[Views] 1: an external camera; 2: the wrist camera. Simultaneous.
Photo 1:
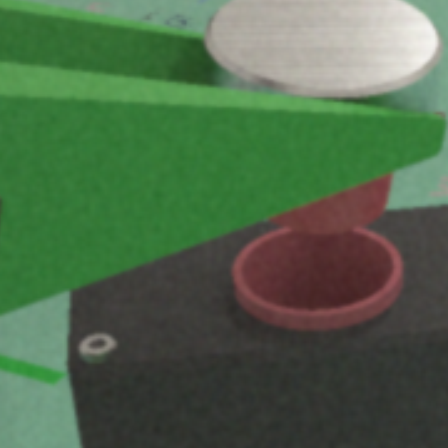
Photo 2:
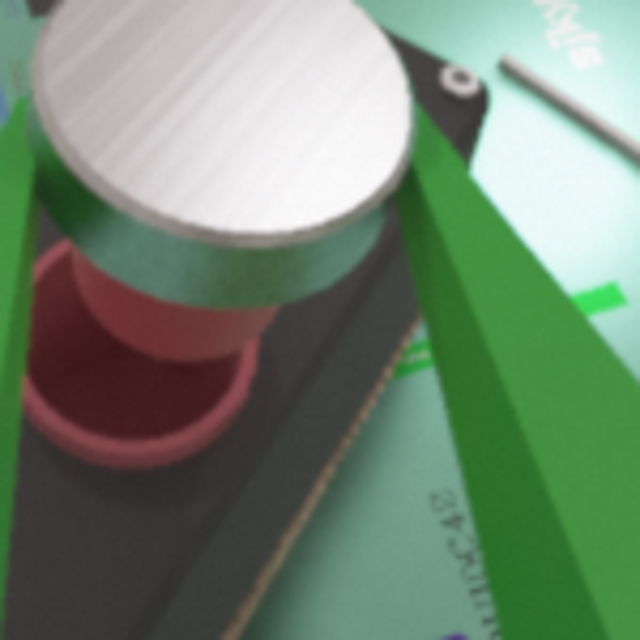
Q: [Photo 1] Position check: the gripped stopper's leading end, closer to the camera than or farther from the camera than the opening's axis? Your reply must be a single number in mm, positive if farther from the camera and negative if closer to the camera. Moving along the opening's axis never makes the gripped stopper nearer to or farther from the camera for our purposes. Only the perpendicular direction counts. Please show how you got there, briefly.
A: Photo 1: leading end at x=319, y=193, opening at x=318, y=267
Photo 2: leading end at x=179, y=261, opening at x=132, y=330
Let g be the gap along the axis, d the offset away from photo 1's camera, and s the offset to the right in photo 1
s ≈ 1.0 mm
In photo 1 it looks 12.7 mm out along the axis: 0.83 g + 0.55 d = 12.7
In photo 2 it looks 4.8 mm across the axis (right is positive): -0.79 d + 0.61 s = 4.8
Solving: g = 18.8 mm, d = -5.3 mm
Answer: -5.3
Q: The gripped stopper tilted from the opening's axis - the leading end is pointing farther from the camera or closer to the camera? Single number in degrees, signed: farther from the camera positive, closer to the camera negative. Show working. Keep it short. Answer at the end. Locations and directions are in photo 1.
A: If it were straight, the gripped stopper would be seen about 59° from end-on
It's seen about 56° from end-on
Its tail end leans 59 - 56 = 3° closer to the camera, so its leading end points farther from the camera
Answer: 3
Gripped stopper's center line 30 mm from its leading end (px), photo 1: x=325, y=40
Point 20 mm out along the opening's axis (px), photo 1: x=313, y=172
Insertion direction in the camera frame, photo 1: [-0.04, 0.84, 0.54]
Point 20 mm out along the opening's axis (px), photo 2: x=138, y=233
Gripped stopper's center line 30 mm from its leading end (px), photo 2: x=224, y=83
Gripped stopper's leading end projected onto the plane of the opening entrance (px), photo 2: x=170, y=351
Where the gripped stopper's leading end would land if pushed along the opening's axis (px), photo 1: x=324, y=282
